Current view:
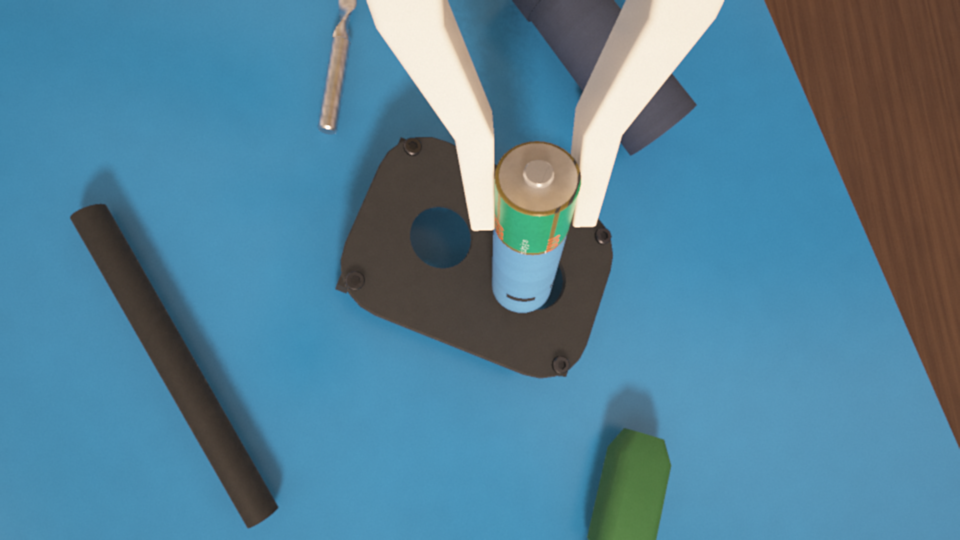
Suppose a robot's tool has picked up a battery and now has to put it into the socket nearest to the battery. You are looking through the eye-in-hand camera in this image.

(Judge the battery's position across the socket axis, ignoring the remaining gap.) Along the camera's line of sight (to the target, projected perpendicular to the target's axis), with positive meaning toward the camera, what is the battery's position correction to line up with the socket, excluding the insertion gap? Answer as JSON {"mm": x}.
{"mm": -5.6}
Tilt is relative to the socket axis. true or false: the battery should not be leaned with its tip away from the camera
true
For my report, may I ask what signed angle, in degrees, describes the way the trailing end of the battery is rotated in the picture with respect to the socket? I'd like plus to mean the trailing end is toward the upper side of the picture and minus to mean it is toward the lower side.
+19°
